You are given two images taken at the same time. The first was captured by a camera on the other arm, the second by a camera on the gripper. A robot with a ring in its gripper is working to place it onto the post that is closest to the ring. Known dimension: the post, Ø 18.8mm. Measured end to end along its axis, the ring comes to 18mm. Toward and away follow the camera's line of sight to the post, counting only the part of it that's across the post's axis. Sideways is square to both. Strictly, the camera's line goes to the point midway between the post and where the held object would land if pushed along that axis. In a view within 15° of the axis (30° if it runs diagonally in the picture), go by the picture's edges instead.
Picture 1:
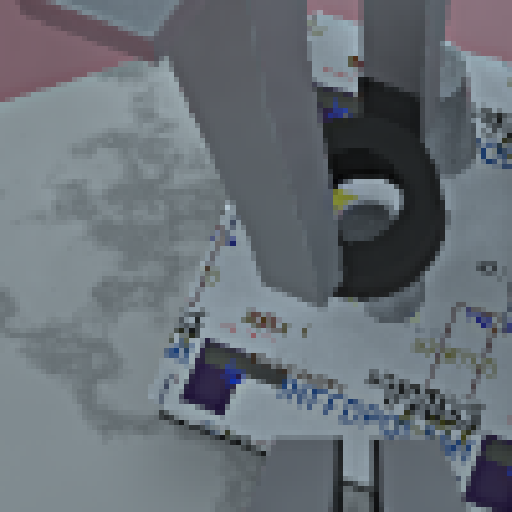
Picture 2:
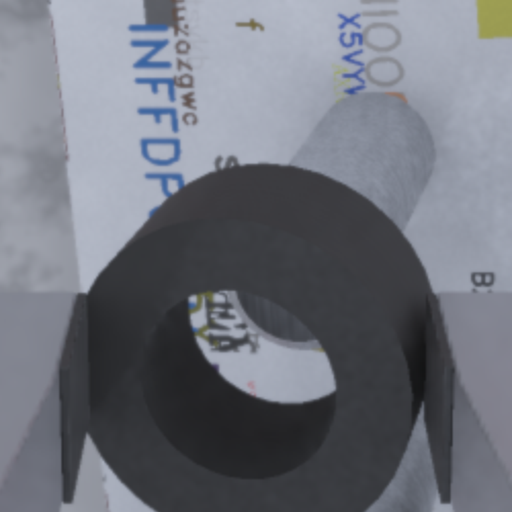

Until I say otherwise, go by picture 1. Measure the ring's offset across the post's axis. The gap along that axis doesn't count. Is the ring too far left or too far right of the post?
right

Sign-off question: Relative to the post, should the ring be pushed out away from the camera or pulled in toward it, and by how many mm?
Out away from the camera, 0.7 mm

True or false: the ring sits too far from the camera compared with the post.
False
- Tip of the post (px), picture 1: (365, 229)
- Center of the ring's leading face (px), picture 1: (365, 221)
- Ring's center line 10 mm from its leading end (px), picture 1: (358, 207)
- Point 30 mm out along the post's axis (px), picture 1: (345, 184)
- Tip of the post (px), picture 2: (291, 286)
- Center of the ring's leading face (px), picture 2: (278, 316)
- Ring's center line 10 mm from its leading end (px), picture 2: (256, 353)
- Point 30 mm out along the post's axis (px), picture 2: (222, 400)
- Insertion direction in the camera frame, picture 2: [0.27, -0.21, 0.94]
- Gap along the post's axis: 6.6 mm
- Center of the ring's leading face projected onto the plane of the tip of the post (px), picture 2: (291, 294)
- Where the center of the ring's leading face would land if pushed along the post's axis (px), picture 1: (369, 231)

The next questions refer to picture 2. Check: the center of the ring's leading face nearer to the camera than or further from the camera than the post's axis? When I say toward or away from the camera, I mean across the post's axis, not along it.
Further

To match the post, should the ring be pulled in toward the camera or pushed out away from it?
Pulled in
